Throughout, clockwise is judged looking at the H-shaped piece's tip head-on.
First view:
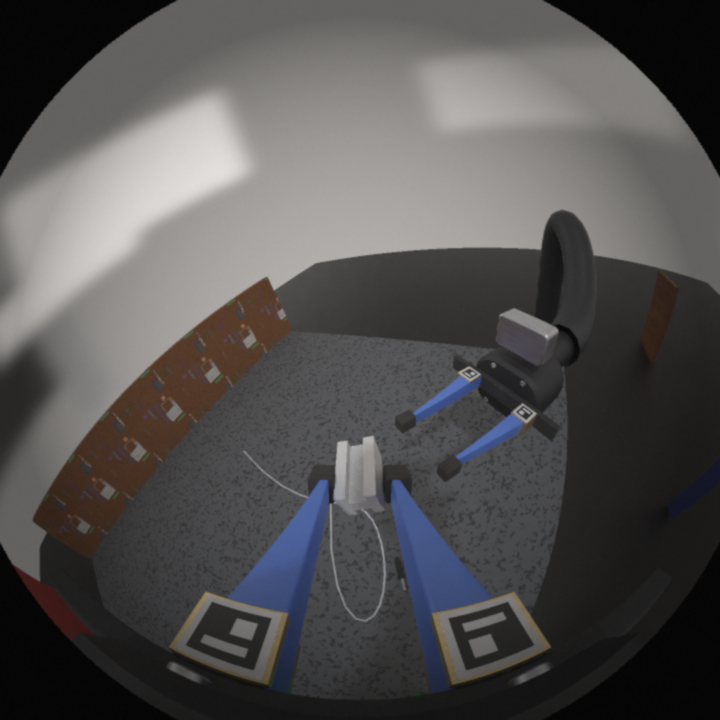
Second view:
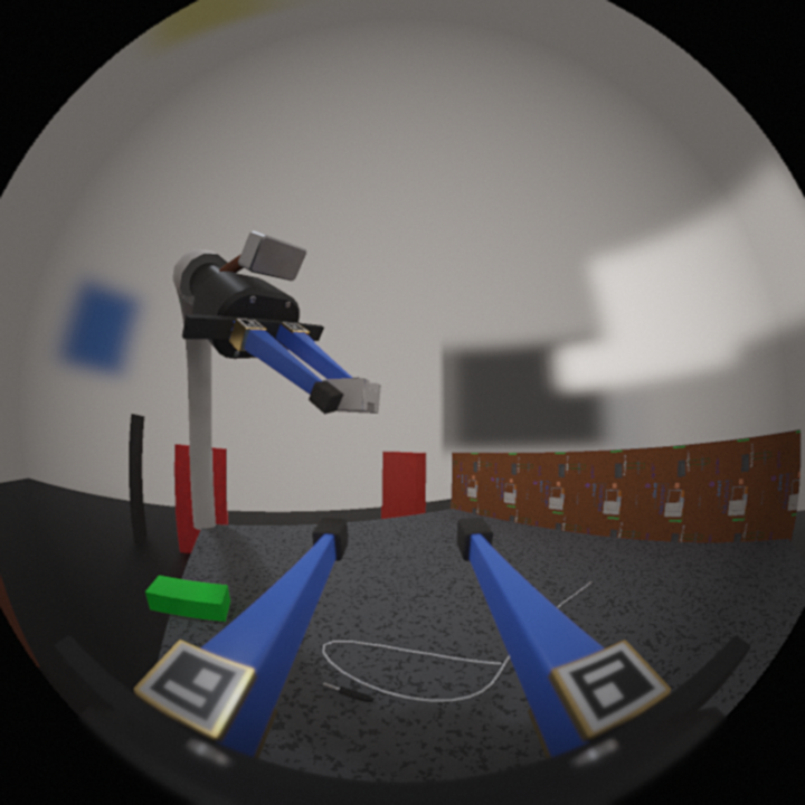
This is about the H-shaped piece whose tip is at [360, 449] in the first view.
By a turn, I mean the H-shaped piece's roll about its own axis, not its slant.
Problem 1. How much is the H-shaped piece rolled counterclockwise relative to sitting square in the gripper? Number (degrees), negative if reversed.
-16
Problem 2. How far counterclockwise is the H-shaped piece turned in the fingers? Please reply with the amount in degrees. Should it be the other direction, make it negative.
-16
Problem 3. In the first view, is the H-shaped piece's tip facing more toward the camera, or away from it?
Away
